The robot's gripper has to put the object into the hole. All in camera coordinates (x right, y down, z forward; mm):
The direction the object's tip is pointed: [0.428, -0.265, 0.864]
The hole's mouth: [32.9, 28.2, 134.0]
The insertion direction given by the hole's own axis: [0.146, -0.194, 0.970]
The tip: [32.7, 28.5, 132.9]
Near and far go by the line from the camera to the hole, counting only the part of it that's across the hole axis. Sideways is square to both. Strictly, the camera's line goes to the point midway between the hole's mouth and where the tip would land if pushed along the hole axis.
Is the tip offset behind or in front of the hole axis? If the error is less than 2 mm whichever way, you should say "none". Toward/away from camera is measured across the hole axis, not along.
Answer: none

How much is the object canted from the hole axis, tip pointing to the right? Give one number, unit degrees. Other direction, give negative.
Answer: 18

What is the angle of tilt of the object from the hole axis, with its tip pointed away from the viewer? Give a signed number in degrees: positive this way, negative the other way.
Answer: -1

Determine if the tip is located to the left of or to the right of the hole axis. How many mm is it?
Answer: 0.0 mm
